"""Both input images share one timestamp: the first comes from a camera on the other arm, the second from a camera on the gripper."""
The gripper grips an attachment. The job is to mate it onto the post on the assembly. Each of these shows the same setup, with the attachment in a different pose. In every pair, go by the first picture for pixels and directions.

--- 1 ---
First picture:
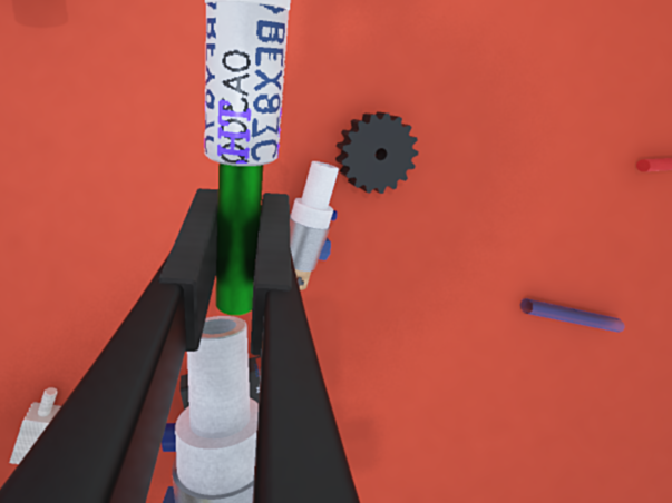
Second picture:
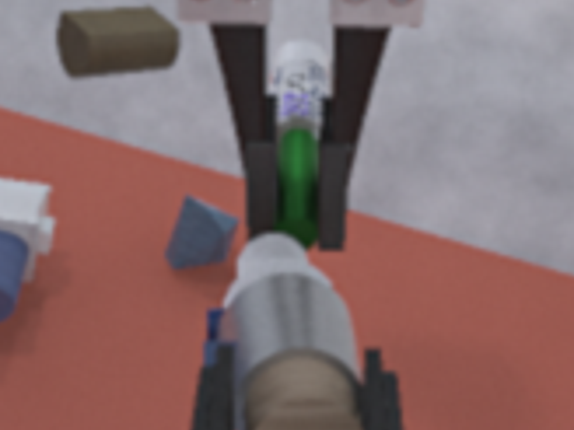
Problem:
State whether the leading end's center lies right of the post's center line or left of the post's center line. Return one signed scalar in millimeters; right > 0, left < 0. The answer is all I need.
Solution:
-4.2

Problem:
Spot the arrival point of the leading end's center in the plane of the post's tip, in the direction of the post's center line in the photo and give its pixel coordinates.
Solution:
(217, 297)

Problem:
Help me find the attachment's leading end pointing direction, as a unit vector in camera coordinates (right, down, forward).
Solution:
[-0.04, -1.00, 0.02]

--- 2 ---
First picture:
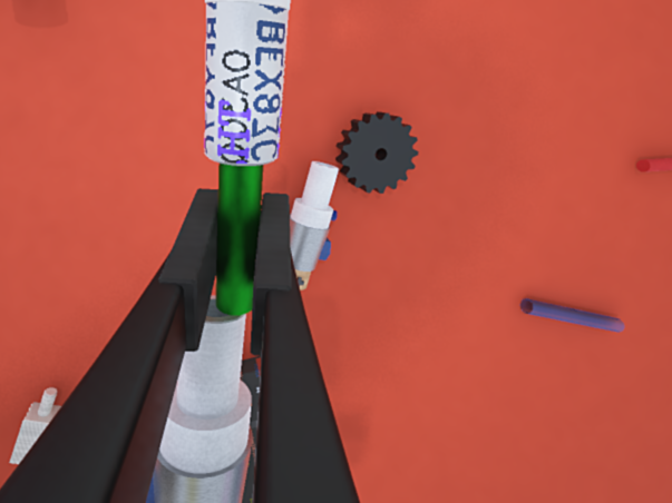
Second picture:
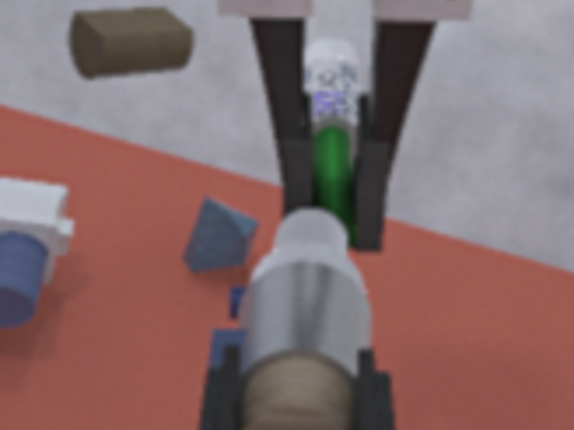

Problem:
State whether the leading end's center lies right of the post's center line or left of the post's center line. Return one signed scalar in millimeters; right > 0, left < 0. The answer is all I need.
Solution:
-4.6

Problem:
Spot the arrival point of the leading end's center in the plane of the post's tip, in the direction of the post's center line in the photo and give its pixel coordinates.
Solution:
(215, 301)

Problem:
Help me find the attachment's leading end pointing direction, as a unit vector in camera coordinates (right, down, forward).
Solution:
[0.10, -0.99, -0.07]

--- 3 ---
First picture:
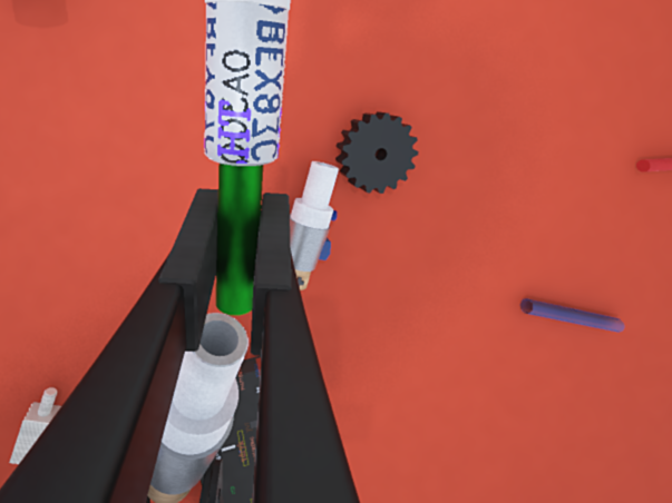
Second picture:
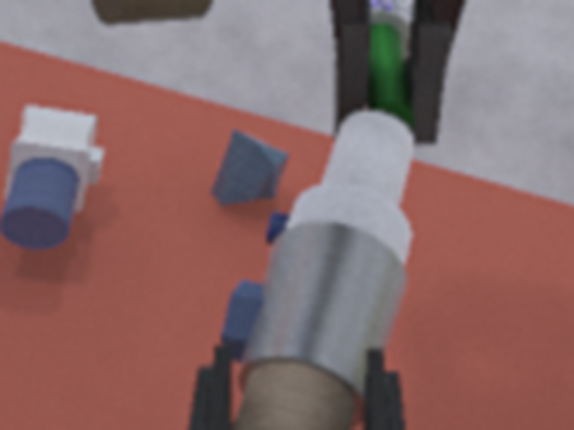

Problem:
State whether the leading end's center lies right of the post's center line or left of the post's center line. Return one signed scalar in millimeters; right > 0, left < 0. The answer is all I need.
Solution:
-3.6

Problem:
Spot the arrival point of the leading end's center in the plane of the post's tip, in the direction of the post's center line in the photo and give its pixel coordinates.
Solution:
(219, 306)

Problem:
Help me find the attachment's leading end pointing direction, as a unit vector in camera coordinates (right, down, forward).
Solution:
[0.30, -0.83, -0.46]

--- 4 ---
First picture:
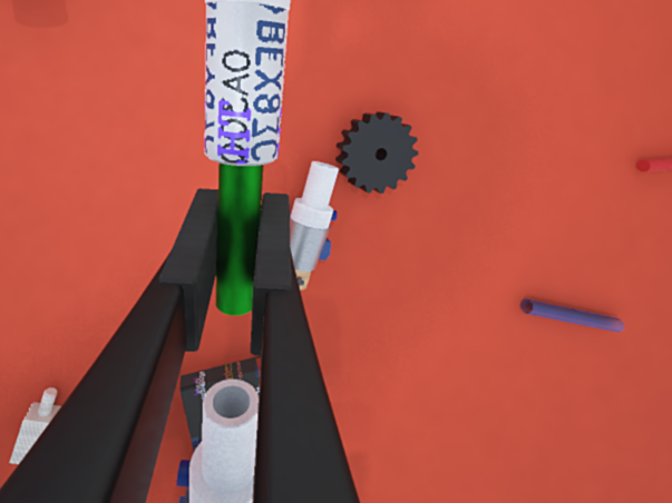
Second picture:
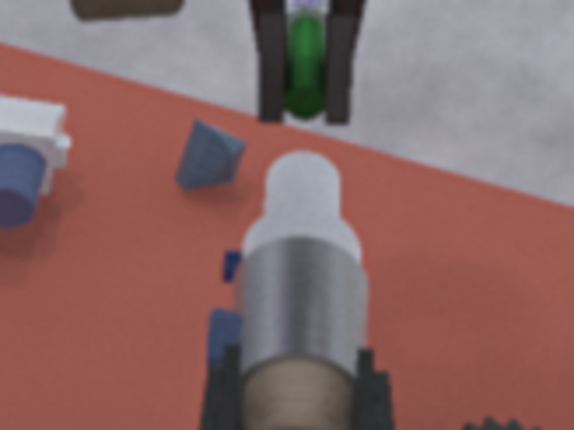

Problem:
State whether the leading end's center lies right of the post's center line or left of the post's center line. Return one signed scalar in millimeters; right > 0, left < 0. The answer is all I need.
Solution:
0.0

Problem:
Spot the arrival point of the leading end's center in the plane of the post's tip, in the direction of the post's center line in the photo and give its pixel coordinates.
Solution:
(235, 302)

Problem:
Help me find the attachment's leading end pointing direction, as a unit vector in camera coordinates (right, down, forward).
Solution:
[0.07, -0.96, -0.29]
